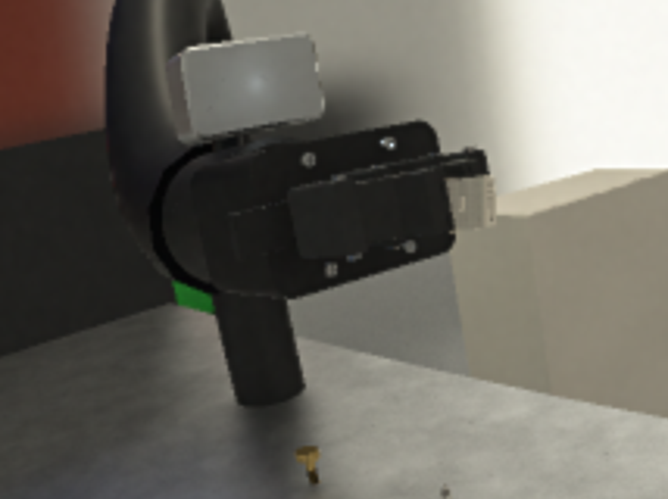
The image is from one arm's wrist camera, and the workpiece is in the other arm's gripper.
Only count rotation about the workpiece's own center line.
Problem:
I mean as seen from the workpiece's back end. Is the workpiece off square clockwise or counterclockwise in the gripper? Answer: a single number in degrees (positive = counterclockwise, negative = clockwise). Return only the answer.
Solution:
12
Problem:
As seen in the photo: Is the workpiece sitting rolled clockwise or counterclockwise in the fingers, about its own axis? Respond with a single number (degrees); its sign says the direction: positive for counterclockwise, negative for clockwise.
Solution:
-12
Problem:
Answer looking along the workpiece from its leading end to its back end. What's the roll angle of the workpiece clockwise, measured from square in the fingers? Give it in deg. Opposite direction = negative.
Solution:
12
